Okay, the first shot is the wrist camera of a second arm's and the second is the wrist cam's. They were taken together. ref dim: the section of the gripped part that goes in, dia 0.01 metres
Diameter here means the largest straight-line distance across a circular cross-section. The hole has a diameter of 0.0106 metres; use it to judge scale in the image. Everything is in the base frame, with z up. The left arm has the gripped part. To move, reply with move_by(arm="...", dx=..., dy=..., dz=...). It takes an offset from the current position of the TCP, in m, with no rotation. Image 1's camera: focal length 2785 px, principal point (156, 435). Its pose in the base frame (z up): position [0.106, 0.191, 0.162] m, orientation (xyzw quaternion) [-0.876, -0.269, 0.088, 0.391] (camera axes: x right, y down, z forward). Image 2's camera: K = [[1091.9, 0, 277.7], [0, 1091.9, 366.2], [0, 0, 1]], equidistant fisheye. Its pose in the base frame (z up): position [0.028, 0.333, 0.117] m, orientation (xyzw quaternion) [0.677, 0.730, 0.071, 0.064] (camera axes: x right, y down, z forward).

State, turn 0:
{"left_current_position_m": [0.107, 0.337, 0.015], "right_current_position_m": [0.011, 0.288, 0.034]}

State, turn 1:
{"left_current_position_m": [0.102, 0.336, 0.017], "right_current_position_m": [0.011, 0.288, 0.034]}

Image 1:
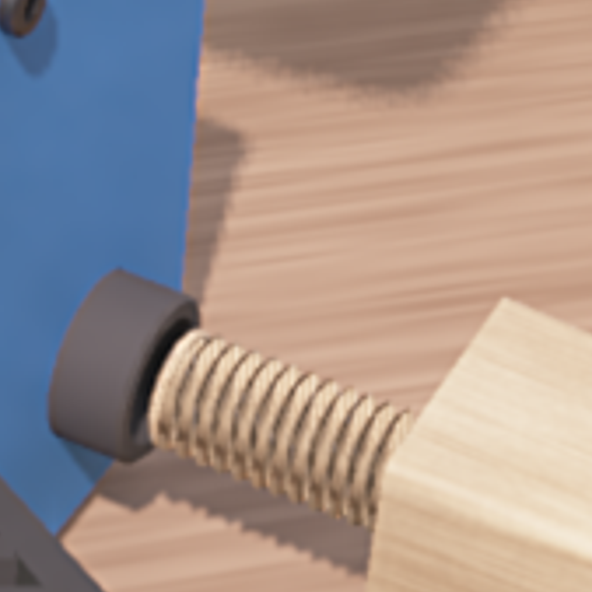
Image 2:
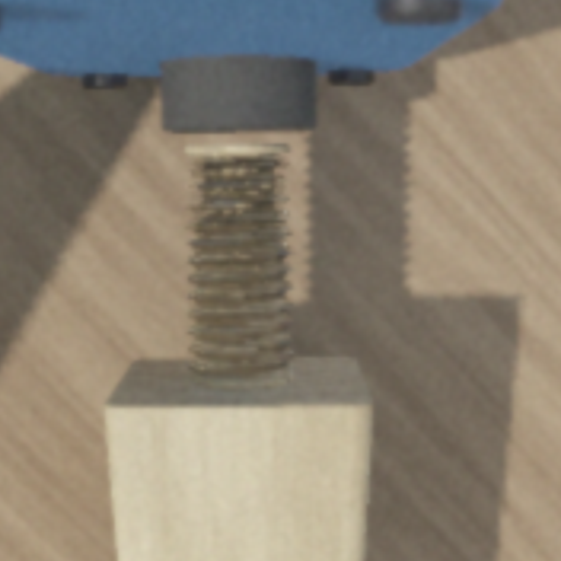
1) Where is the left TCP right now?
[0.102, 0.336, 0.017]
